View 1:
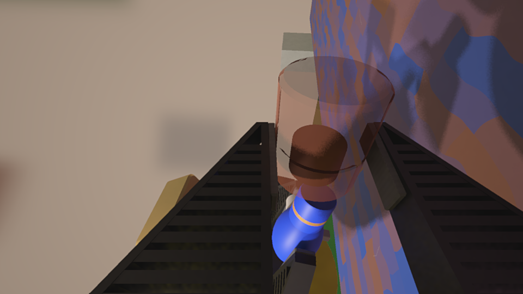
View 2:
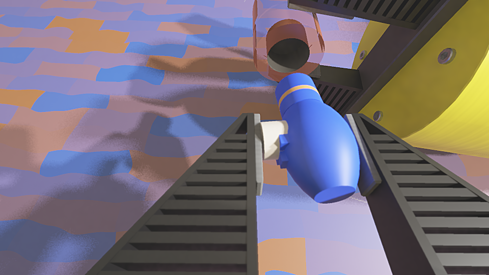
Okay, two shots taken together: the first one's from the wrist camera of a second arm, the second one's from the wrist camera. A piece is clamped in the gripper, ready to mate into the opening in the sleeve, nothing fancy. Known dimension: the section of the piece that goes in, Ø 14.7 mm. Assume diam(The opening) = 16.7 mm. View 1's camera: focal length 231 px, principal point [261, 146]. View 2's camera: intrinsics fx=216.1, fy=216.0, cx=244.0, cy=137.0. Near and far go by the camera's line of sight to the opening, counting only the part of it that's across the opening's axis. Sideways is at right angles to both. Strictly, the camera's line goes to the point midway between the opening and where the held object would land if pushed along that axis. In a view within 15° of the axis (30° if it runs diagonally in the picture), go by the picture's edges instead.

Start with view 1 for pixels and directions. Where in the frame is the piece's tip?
[318, 194]

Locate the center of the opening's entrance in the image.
[313, 166]

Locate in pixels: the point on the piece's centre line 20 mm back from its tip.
[302, 224]

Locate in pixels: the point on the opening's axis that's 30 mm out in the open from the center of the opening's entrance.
[301, 213]

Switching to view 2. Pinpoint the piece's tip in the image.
[293, 88]

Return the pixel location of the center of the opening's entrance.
[288, 56]

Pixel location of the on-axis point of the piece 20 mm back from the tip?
[308, 126]

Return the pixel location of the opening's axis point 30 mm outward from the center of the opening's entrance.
[296, 118]

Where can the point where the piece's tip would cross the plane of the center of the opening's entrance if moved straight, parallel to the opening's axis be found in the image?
[290, 64]

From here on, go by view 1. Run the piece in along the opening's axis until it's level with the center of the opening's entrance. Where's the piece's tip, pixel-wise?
[325, 171]

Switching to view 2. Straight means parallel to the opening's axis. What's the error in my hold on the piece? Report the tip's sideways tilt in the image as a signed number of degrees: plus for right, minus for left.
-8°

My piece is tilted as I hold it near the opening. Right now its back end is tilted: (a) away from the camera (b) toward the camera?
b

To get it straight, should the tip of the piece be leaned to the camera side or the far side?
Lean it 8° to the camera side.

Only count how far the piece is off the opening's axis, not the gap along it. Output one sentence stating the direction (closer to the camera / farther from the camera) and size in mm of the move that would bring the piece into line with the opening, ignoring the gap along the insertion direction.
Move it 4.4 mm closer to the camera.

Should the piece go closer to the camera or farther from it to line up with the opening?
Closer

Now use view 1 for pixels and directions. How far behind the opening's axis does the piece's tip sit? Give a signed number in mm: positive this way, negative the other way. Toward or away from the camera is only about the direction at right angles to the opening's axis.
-0.5
